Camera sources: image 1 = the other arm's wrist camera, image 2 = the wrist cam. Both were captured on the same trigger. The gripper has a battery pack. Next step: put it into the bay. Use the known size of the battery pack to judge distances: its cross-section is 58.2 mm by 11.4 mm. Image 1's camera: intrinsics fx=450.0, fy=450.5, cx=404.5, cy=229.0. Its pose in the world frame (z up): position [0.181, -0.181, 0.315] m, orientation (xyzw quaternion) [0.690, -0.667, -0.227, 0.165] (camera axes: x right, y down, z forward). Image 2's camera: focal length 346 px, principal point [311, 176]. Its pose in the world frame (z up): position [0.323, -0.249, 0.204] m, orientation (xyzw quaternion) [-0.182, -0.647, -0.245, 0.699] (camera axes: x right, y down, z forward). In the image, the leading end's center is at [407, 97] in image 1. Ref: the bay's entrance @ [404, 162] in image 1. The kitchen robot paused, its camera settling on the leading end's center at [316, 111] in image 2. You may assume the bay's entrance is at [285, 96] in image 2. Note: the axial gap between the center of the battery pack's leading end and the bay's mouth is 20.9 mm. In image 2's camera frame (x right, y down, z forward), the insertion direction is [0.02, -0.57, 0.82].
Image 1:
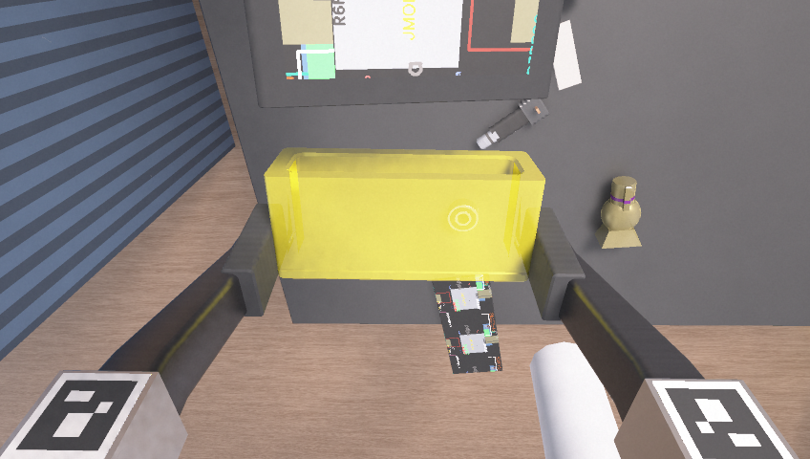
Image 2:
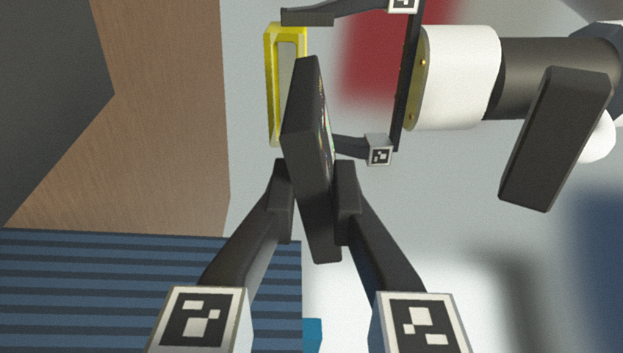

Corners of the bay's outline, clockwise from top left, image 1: [297, 153], [512, 156], [523, 173], [286, 169]
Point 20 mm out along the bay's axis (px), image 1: [406, 84]
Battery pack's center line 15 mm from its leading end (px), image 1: [408, 16]
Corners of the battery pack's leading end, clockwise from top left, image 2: [294, 58], [317, 54], [335, 156], [316, 159]
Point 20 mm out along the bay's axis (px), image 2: [282, 110]
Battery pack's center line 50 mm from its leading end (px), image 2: [315, 162]
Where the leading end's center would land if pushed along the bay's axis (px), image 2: [317, 96]
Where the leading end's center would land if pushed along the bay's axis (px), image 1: [405, 190]

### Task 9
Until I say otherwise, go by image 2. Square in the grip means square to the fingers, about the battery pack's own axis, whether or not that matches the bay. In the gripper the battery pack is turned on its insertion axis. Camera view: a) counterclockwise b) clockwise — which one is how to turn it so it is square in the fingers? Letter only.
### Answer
b

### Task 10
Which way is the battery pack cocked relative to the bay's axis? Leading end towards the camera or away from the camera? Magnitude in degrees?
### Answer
0 deg

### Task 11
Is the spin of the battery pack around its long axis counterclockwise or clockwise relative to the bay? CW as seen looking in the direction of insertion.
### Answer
Counterclockwise

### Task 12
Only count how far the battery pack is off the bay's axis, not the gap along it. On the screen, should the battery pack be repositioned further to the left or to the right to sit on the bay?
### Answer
It should be repositioned further to the left.
